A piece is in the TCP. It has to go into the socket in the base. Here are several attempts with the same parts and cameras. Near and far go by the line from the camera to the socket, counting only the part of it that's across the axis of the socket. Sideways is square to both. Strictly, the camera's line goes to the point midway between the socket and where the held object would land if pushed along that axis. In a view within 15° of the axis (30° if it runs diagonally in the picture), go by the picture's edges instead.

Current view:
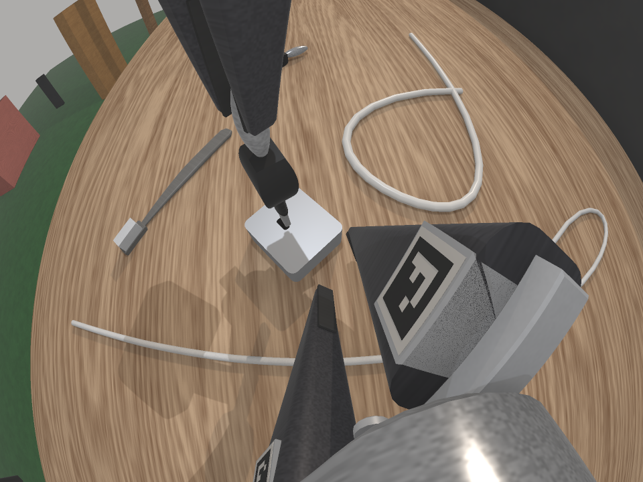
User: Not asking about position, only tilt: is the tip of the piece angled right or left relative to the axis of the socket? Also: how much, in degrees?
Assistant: right, 1°
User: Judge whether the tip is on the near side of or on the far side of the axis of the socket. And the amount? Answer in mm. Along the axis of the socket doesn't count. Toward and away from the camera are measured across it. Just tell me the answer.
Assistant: near side, 6 mm
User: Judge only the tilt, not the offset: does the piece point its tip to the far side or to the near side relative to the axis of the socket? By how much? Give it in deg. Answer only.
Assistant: far side, 2°
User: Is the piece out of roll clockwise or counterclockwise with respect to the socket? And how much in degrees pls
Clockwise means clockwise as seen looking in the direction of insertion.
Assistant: clockwise, 13°
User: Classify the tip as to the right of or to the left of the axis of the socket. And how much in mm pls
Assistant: right, 2 mm
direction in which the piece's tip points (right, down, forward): [0.04, 0.37, 0.93]
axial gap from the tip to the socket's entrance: 13 mm

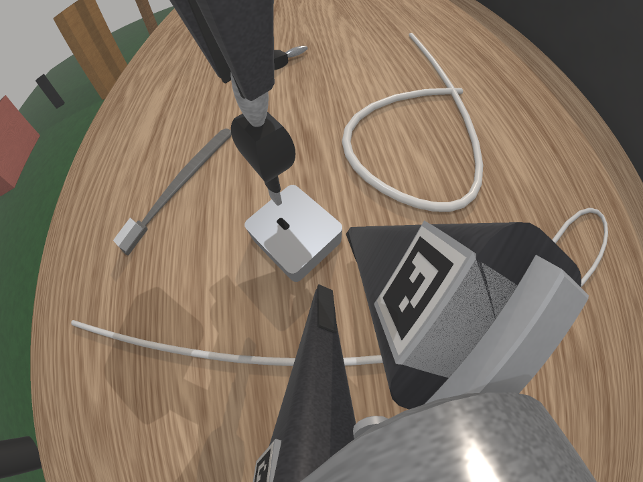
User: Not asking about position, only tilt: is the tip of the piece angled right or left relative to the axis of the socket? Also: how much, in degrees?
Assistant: left, 2°
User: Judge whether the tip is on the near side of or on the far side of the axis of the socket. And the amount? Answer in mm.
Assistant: far side, 2 mm
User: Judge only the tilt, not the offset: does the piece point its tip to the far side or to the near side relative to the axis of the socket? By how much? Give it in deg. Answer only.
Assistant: far side, 4°
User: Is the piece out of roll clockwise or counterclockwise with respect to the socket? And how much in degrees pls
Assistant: clockwise, 6°
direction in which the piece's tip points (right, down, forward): [-0.03, 0.35, 0.94]
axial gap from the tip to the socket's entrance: 22 mm

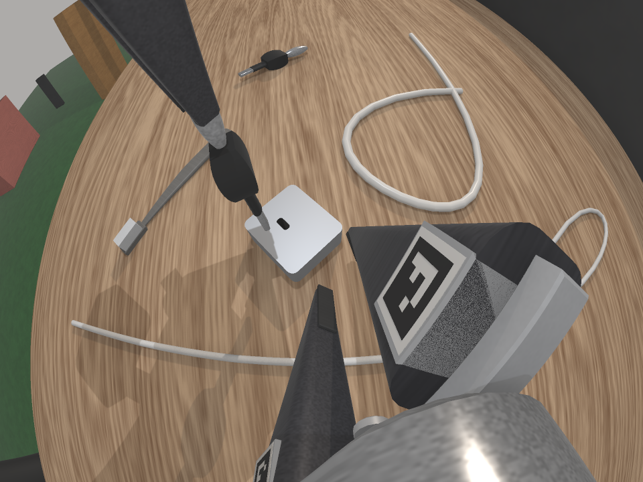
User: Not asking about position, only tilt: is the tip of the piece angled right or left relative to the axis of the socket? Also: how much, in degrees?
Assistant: right, 5°
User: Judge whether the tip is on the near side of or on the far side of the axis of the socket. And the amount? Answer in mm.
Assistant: near side, 4 mm
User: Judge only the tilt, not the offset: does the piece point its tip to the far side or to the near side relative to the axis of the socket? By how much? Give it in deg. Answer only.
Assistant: near side, 11°
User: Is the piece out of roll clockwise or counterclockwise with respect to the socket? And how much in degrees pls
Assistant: clockwise, 24°
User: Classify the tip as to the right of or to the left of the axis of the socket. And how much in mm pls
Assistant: left, 9 mm
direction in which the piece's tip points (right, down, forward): [0.18, 0.53, 0.83]
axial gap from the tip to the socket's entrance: 11 mm

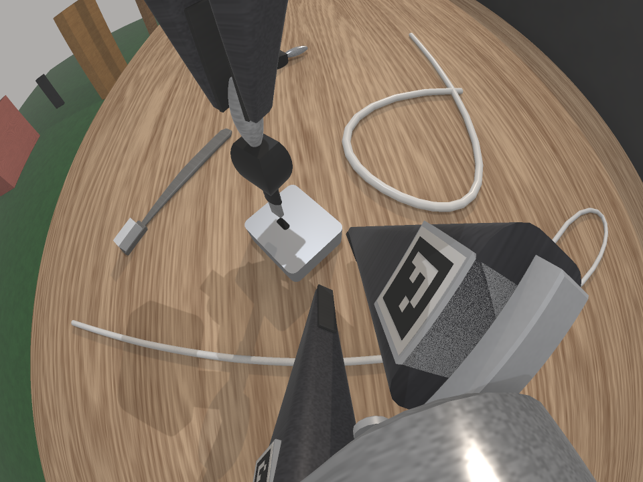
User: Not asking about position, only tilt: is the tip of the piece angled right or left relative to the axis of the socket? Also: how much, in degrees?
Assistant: 0°
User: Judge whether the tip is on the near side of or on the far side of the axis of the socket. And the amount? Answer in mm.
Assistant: far side, 2 mm
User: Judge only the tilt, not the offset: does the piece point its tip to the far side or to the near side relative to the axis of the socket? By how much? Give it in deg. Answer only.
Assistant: 0°
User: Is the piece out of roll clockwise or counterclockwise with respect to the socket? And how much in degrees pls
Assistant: counterclockwise, 7°
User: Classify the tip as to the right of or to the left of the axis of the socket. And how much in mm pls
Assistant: left, 1 mm
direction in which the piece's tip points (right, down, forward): [0.02, 0.40, 0.92]
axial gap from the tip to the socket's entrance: 9 mm

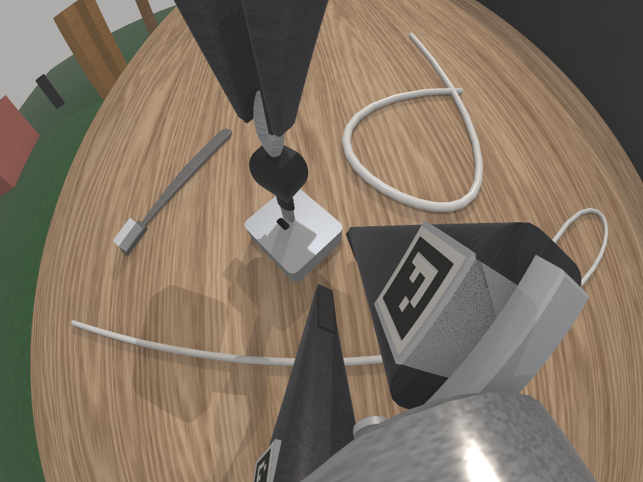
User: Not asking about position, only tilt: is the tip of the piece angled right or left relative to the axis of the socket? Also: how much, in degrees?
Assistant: left, 2°
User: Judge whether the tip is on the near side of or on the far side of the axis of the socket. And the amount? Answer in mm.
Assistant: far side, 2 mm
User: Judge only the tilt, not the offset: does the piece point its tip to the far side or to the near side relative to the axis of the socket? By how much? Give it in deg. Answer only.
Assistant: far side, 1°
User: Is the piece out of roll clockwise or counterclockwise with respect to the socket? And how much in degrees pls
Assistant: counterclockwise, 10°
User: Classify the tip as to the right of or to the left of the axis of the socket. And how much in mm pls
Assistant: right, 4 mm
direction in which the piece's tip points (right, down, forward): [0.00, 0.41, 0.91]
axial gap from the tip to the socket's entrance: 1 mm
